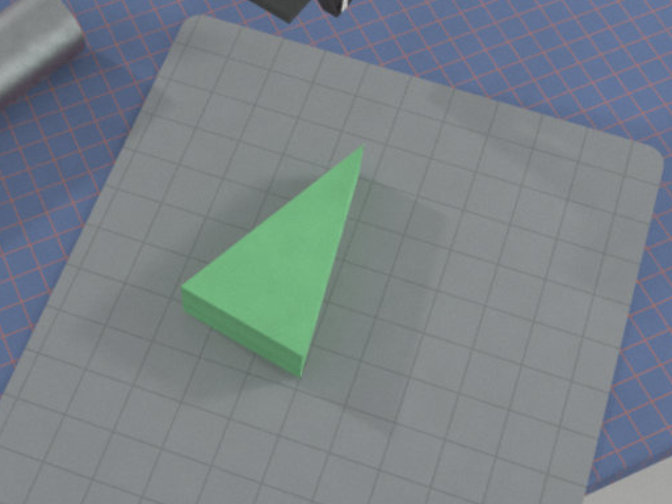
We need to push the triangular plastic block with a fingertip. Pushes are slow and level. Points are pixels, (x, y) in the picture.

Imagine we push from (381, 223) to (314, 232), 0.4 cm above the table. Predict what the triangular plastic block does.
It slides, and turns counterclockwise by about 20° (seen from above).
